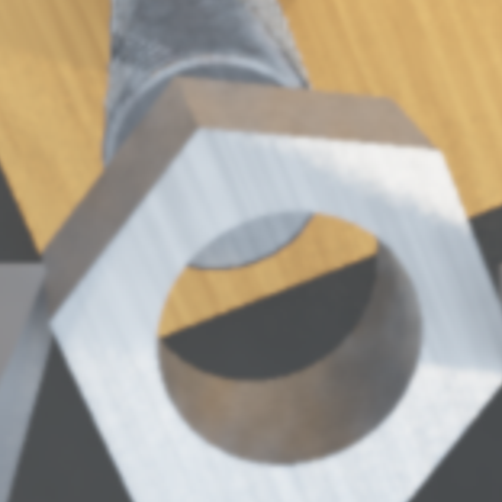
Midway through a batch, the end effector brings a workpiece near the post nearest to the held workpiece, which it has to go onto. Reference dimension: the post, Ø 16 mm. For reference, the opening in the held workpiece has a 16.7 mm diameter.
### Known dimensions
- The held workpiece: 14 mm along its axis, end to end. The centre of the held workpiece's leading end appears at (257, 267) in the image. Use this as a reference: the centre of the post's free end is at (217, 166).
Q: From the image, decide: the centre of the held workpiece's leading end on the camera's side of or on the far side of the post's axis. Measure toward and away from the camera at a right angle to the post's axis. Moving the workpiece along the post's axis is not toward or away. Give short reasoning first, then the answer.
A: Leading end at (257, 267), post at (217, 166)
Gap along the axis ≈ 1.9 mm
Pushed straight on, it lands at (256, 258)
Its miss has a component of 97.7 px away from the camera
Scale that way ≈ 13.89 px/mm
Offset = 97.7 / 13.89 = 7.0 mm
So: Far side
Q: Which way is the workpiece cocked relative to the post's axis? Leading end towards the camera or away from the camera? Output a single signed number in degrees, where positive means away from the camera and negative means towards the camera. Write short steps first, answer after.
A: If it were straight, the workpiece would be seen about 20° from end-on
It's seen about 21° from end-on
Its rear end leans 21 - 20 = 1° away from the camera, so its leading end points towards the camera
So: -1
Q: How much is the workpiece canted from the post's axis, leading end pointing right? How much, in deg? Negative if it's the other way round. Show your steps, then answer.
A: Leading end at (257, 267)
10 mm back along its center line: (281, 319)
If it were straight, that would be at (268, 319)
The difference has a component of 13.5 px right
At about 15.84 px/mm, that's 13.5 / 15.84 = 0.9 mm
Its rear end leans asin(0.9 / 10) = 5° that way, so its leading end points left
So: -5
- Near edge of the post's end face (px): (199, 64)
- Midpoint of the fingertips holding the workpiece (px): (276, 294)
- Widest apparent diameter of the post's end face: 212 px
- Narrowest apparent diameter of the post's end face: 202 px
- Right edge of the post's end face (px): (322, 147)
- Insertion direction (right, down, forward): [-0.07, -0.24, 0.97]
